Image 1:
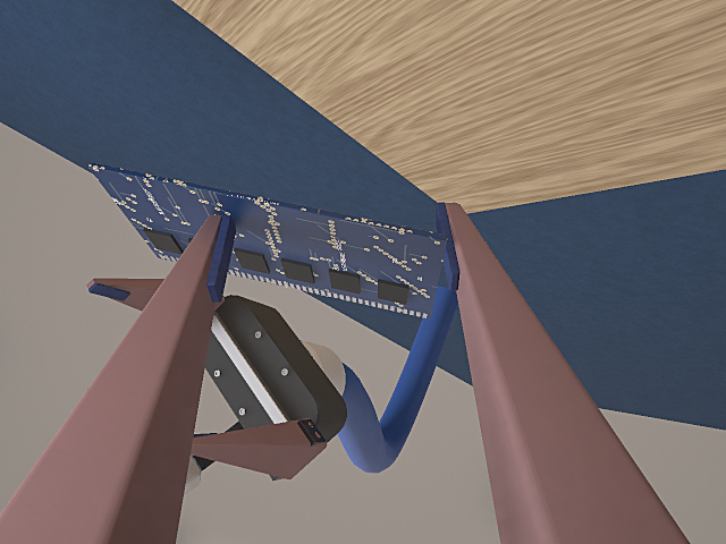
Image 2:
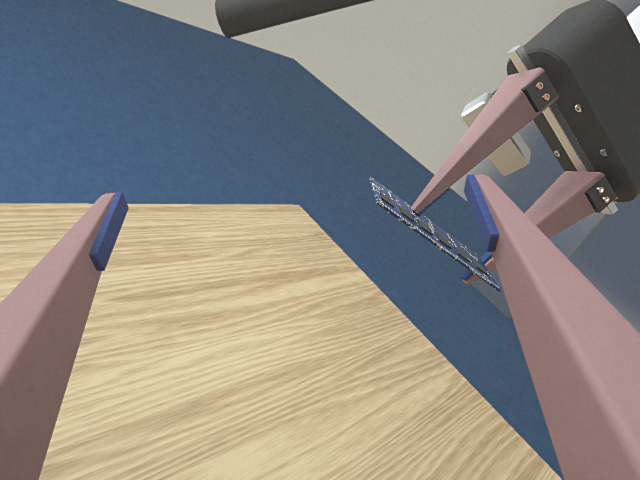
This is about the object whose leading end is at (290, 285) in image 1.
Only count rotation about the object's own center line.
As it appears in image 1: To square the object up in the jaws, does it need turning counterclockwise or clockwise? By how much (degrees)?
17° counterclockwise

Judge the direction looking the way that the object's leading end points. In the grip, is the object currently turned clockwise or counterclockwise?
Clockwise

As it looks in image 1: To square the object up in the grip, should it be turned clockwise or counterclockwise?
Counterclockwise
